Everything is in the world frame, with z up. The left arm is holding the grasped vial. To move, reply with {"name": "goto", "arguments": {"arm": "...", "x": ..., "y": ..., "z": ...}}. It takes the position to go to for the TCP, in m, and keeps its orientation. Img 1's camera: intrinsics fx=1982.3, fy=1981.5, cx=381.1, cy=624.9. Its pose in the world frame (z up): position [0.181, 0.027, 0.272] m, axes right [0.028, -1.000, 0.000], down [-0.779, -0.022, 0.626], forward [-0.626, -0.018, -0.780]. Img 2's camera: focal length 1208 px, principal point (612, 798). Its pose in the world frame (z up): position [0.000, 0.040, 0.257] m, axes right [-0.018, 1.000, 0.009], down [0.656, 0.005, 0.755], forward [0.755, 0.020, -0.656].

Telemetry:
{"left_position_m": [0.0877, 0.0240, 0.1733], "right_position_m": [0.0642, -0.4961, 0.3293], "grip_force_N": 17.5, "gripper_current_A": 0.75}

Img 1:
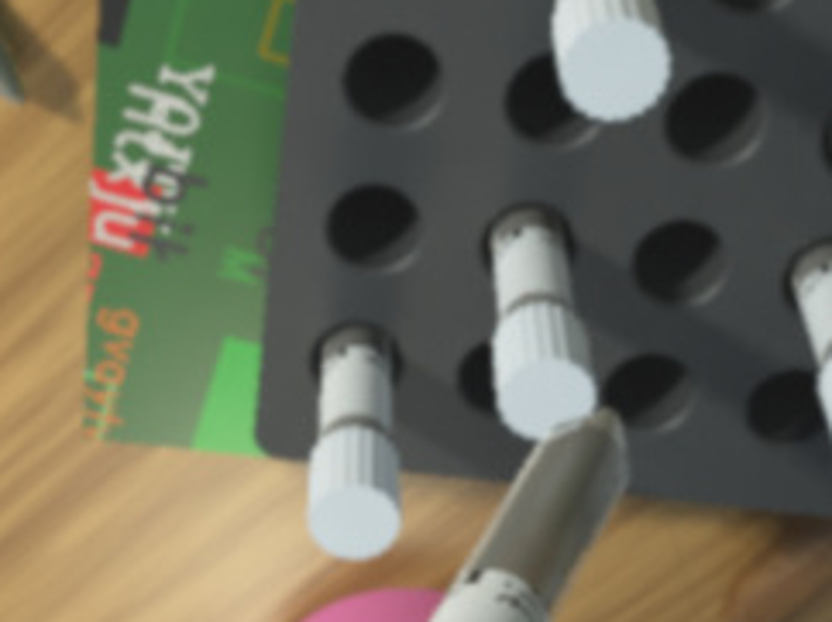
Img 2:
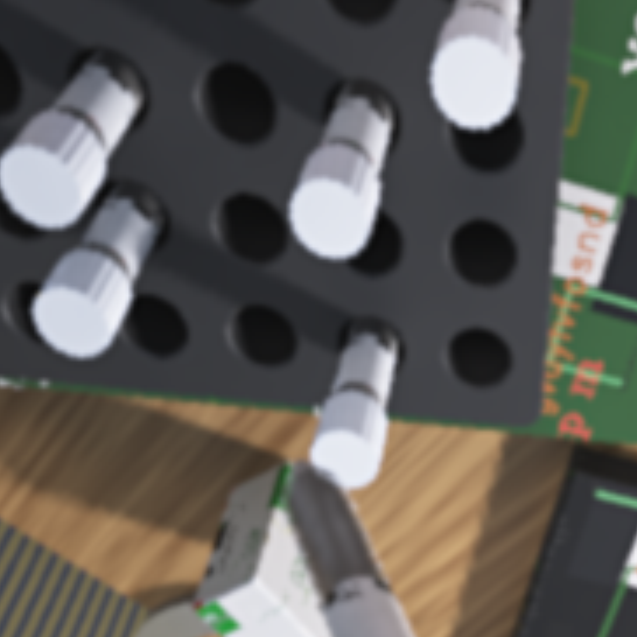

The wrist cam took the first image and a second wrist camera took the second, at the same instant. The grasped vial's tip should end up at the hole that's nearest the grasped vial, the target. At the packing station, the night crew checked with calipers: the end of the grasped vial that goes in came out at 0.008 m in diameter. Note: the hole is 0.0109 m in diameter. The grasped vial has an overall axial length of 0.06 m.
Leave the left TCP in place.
{"name": "goto", "arguments": {"arm": "left", "x": 0.0877, "y": 0.0240, "z": 0.1733}}
